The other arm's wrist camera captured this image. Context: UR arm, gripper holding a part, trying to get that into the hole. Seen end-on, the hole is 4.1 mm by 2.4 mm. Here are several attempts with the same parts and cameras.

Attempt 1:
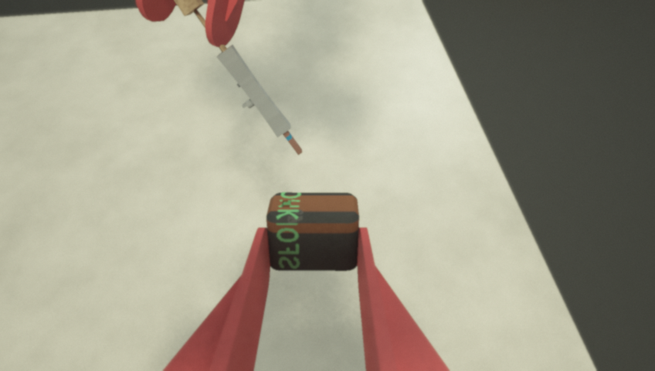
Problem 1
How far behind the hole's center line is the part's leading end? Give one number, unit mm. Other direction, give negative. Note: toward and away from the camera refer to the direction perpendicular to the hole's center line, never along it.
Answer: 32.3

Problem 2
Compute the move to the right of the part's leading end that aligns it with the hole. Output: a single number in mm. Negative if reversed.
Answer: -5.2

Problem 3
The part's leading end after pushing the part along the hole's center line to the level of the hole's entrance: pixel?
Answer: [300, 156]

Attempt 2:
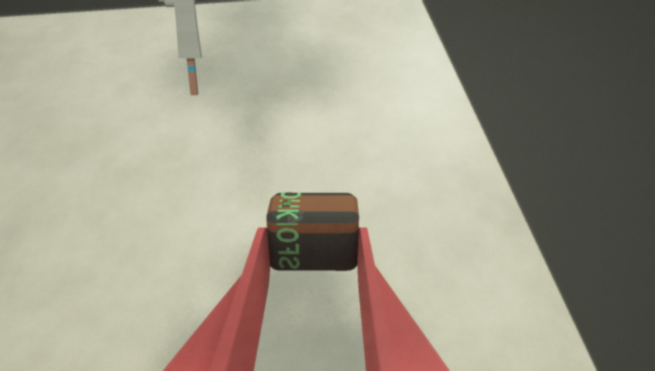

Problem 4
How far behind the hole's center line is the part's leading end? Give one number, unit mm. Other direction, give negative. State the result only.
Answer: 16.6

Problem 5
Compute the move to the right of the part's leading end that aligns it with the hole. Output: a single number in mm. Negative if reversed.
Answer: 22.6

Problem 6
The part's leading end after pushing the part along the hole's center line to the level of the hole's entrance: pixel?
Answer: [208, 185]

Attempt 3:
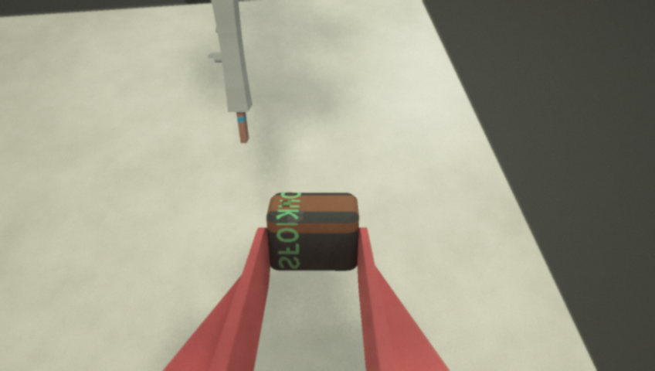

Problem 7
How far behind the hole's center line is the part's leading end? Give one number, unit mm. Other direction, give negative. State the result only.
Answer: 11.4

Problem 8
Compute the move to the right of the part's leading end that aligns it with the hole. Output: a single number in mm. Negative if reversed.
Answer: 10.6

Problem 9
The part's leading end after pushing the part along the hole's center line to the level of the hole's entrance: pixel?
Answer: [249, 187]

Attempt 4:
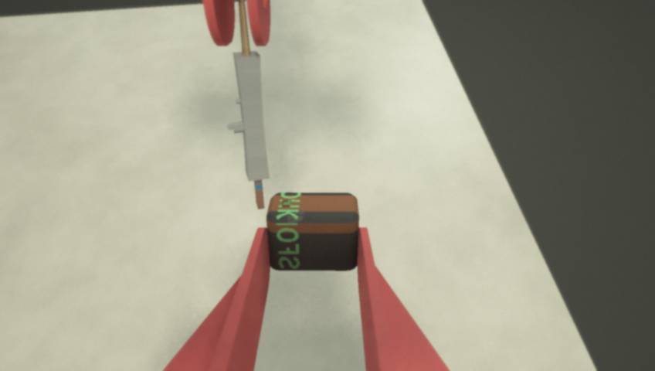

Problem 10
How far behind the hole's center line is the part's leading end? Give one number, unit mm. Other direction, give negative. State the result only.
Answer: -1.8

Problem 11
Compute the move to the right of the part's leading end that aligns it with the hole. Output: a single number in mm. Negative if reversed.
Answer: 7.5

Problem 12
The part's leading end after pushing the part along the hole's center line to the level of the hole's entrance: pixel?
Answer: [260, 208]

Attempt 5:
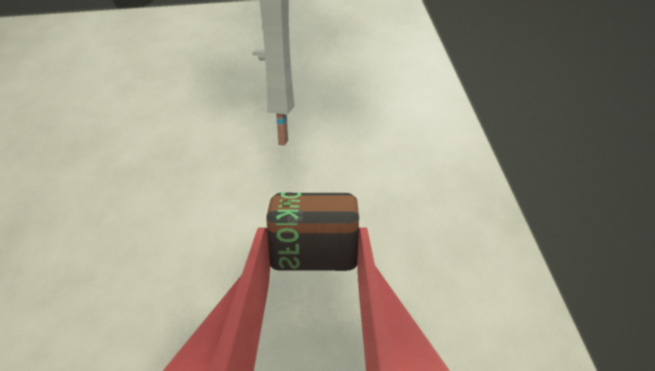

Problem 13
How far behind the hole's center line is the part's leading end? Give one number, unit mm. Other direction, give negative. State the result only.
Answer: 4.6

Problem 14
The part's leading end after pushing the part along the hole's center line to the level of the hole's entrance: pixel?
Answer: [286, 195]

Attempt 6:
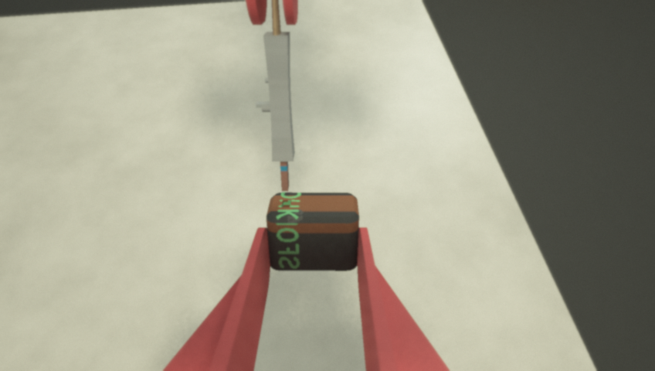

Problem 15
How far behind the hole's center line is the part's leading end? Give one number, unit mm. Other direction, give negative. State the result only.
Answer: 0.0

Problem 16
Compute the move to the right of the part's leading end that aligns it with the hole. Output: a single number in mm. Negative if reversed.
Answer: 0.0

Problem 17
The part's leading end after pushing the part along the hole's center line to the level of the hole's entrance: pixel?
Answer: [286, 203]

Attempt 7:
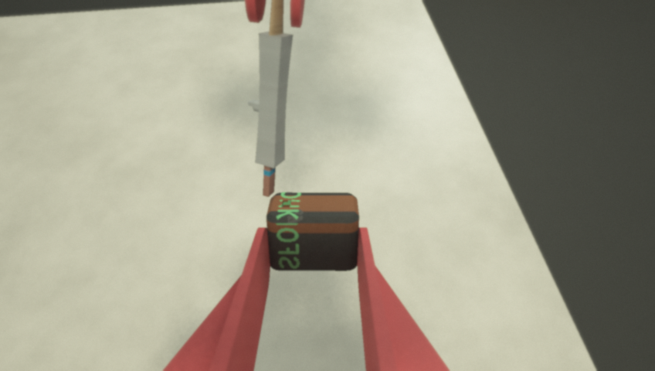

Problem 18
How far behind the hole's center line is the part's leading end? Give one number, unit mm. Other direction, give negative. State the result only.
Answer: -4.0

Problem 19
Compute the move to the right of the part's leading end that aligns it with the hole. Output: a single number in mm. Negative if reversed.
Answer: 4.9

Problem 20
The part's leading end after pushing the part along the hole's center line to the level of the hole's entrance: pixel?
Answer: [269, 211]

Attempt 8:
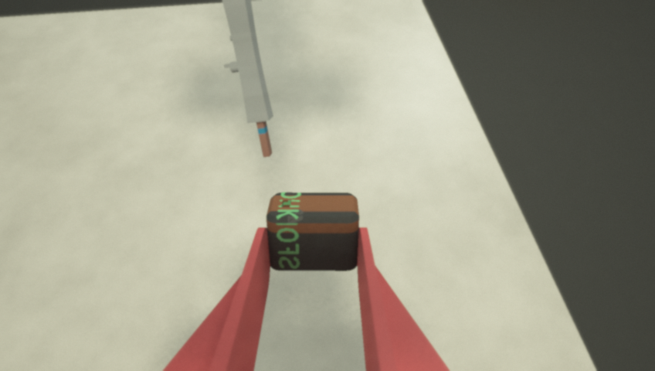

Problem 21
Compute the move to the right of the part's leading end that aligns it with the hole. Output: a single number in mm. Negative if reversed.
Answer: 4.3

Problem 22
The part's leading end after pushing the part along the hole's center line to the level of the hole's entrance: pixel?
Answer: [271, 203]
